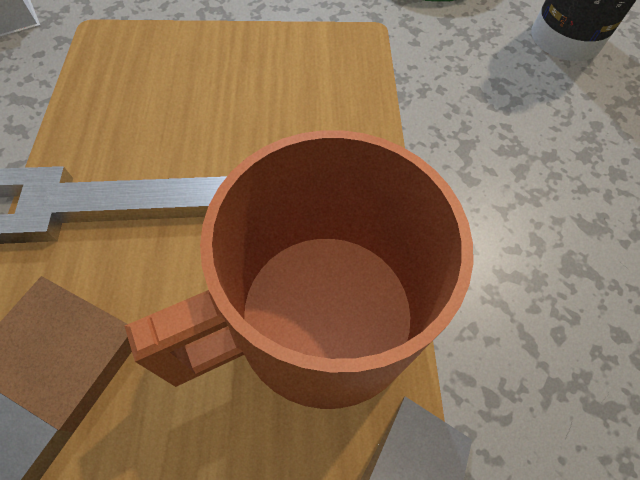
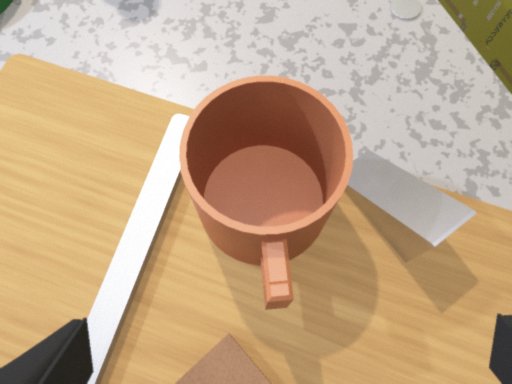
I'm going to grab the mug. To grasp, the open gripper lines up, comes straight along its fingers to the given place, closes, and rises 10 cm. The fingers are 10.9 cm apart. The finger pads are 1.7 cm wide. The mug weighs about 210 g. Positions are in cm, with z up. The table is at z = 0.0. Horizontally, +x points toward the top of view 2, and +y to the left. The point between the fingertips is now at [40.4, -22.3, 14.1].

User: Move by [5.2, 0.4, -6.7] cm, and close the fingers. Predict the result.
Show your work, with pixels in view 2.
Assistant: Open fingertips: [148, 224] and [387, 222]
Their height above the table: 7.4 cm
Way in: clear.
The fingers overlap it by 0.7 cm from their tips.
They meet a corner or a slope.
That's too steep for friction to hold.
Answer: It slips out of the fingers as they lift.
